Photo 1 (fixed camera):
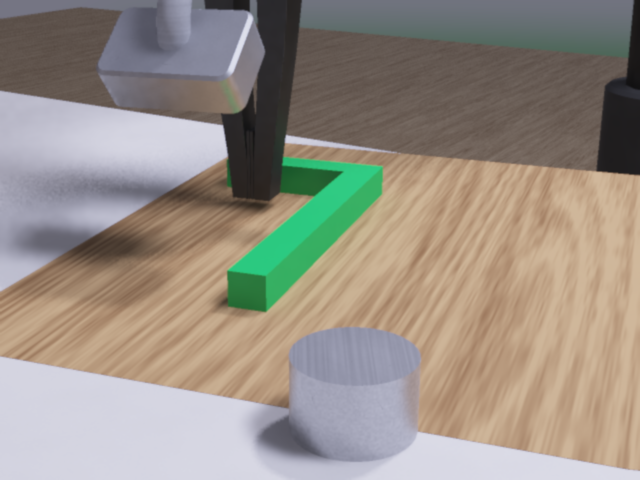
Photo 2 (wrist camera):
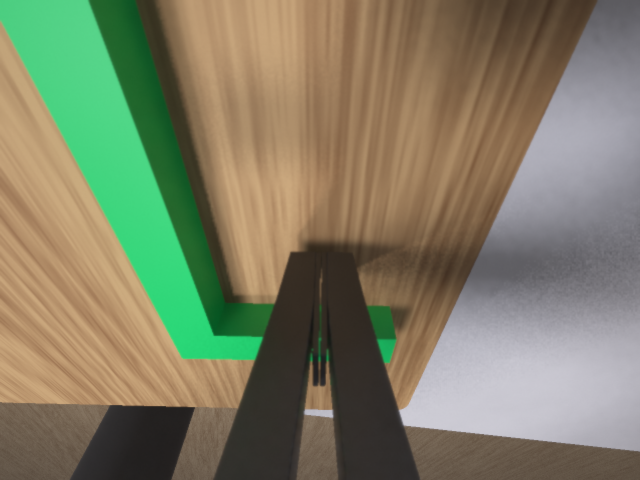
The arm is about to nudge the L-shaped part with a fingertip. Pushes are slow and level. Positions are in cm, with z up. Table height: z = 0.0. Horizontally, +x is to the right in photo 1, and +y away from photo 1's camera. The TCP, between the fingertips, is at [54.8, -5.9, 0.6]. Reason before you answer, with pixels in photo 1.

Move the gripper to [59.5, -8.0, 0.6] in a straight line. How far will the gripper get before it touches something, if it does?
Path of the gripper's tip: [256, 195] to [346, 208]
Height above the table: 0.6 cm to 0.6 cm
After 2.8 cm, a finger hits the L-shaped part at [322, 190].
Answer: About 2.8 cm
